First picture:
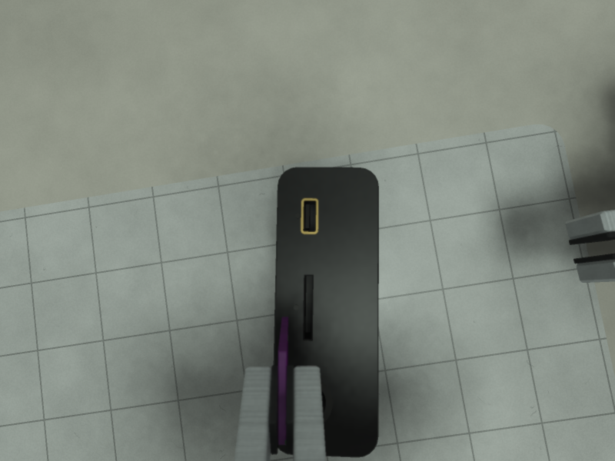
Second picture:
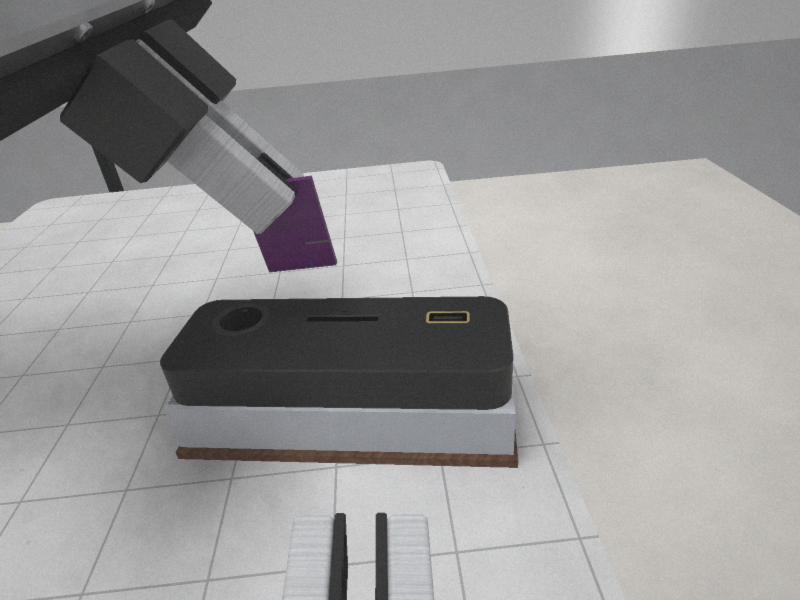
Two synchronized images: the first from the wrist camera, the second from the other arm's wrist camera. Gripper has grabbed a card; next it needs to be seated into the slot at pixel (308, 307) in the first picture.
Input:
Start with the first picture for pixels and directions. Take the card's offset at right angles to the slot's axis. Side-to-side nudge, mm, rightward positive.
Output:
7.5 mm
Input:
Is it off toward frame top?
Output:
No
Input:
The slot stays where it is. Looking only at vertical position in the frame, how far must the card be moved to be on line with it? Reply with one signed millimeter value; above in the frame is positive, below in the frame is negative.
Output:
+12.5 mm
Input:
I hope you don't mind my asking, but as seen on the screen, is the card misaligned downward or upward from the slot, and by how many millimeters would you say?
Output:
Downward, 12.5 mm
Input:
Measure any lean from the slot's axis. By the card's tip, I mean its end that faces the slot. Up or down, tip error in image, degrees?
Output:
Up 5°
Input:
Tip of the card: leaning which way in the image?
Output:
Left
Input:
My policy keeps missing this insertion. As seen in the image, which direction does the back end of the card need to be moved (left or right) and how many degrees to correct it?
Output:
Left, 5 degrees
